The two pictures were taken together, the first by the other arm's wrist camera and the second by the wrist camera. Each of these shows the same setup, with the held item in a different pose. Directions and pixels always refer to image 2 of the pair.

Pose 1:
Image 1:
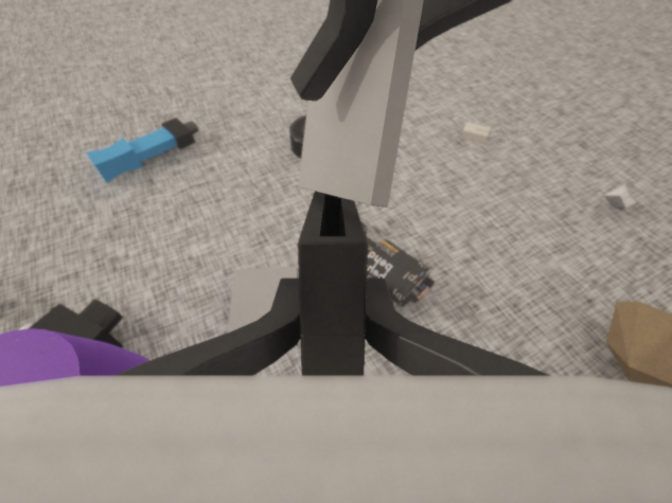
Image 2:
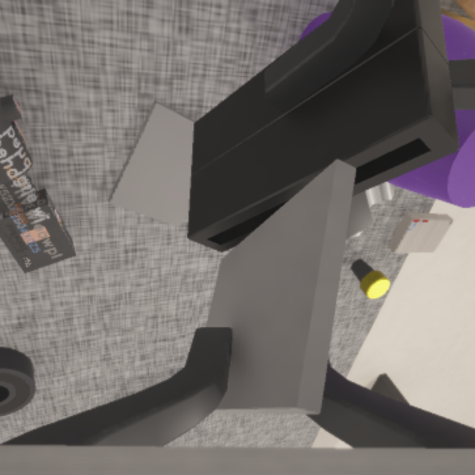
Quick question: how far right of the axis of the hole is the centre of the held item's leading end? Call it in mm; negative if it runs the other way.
-5.6
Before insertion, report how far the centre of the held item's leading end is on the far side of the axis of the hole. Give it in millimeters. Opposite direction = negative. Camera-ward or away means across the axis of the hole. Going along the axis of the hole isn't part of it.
5.1
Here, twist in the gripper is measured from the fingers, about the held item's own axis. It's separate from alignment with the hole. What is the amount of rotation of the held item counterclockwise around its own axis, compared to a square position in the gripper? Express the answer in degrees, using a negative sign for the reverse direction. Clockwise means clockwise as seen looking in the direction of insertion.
-25.6
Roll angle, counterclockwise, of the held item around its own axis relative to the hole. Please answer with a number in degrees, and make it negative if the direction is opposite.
20.2

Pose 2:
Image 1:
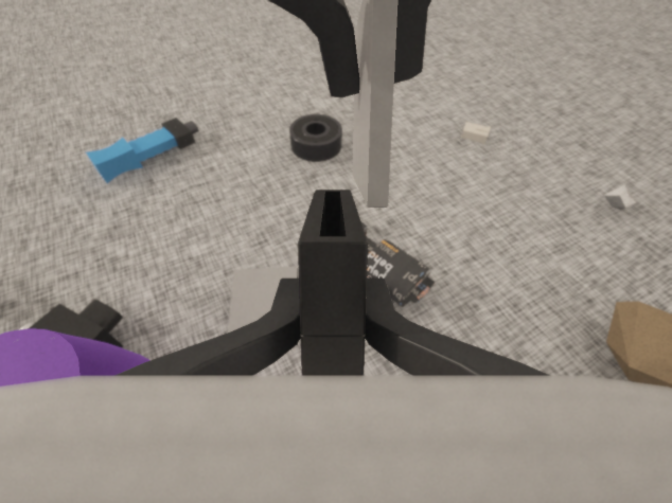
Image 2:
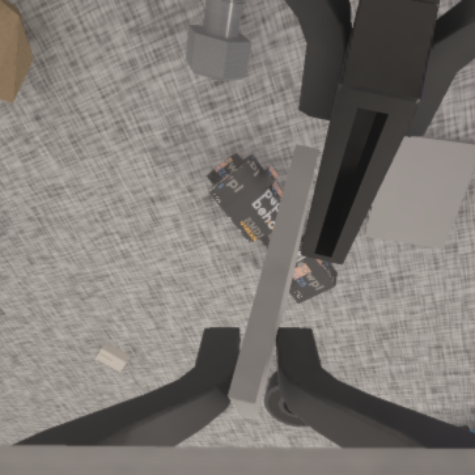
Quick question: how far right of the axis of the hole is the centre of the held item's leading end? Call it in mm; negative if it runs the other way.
-8.6
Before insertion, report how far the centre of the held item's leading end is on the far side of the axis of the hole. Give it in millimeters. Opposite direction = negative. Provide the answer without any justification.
5.1
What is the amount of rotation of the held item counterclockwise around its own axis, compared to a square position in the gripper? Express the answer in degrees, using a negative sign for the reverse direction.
0.2
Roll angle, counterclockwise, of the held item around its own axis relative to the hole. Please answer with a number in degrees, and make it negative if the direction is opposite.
0.0

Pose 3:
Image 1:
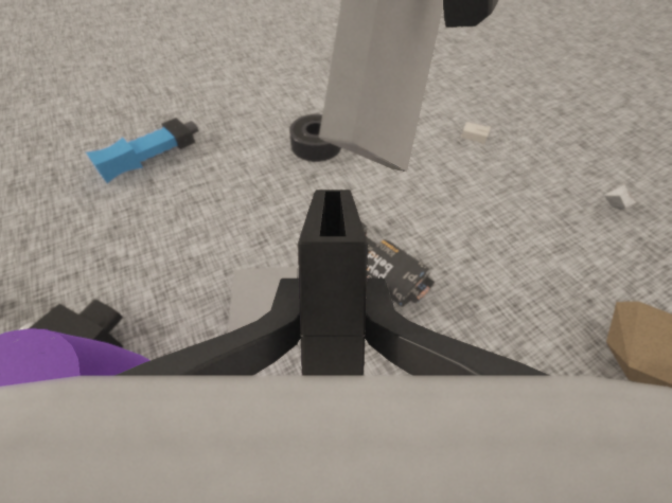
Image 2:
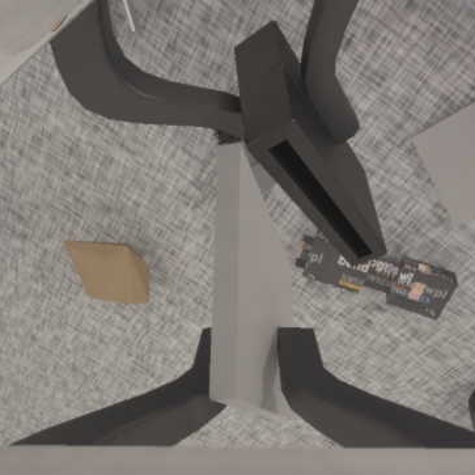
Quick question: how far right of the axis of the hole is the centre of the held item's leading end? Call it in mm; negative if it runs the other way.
-15.9
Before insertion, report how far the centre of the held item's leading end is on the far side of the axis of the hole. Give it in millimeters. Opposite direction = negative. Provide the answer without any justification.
-17.2
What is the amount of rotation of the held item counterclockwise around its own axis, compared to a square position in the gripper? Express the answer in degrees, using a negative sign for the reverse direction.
13.2
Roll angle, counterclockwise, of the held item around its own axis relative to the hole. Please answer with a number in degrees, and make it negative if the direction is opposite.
-18.6

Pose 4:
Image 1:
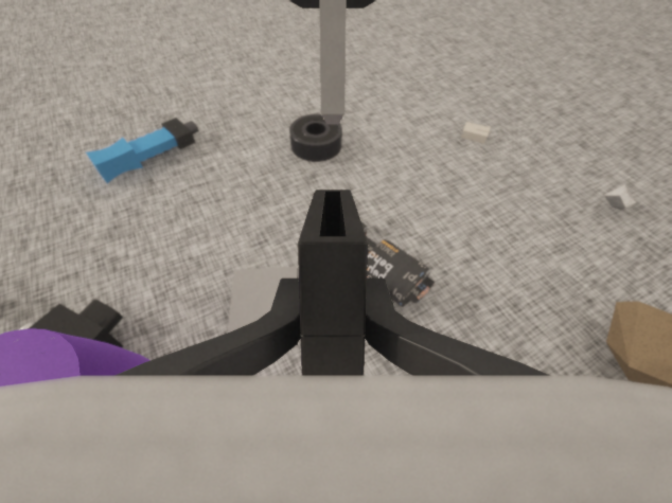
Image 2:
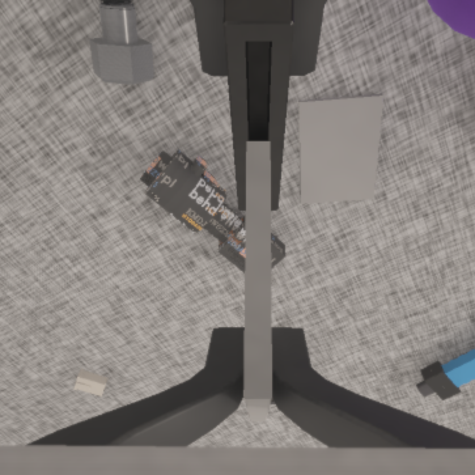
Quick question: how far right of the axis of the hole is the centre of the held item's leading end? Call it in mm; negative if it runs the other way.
0.0
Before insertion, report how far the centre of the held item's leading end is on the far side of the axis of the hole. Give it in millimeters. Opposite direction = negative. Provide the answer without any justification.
0.0
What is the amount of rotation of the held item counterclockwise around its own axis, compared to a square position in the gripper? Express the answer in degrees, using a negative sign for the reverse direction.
0.0
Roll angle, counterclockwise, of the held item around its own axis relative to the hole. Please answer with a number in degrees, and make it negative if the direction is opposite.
0.0
